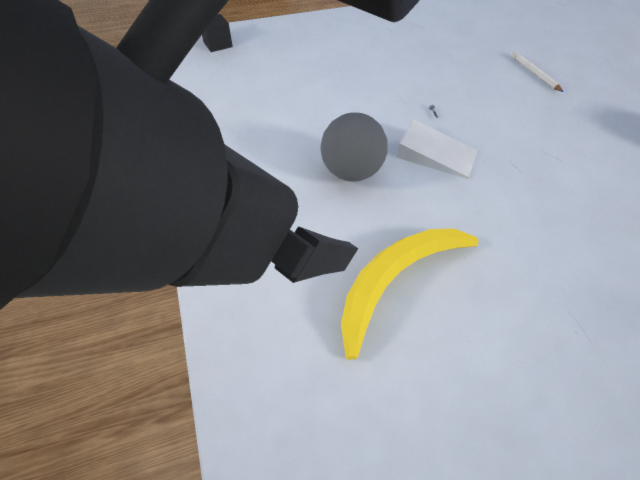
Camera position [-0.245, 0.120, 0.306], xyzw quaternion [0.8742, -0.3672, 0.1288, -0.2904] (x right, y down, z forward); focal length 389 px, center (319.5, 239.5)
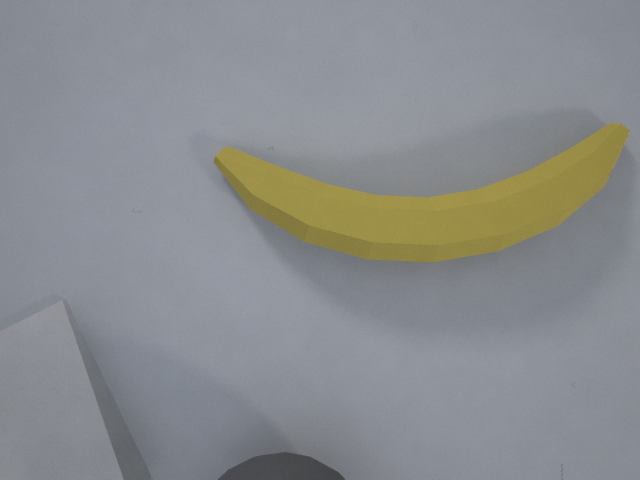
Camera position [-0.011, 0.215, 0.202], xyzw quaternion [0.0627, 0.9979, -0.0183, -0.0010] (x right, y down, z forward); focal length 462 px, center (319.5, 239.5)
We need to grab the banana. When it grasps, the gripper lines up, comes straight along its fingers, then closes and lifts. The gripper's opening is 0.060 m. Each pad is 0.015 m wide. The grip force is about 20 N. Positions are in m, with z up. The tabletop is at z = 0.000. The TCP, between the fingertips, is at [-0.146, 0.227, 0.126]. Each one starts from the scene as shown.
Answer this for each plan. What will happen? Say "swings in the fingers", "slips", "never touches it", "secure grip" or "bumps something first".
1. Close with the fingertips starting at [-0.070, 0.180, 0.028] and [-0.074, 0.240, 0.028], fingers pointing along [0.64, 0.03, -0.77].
slips
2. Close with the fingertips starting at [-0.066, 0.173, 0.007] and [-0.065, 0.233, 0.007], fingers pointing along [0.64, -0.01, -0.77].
secure grip
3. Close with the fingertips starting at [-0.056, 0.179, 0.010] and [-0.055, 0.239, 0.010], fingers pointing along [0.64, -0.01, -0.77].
secure grip
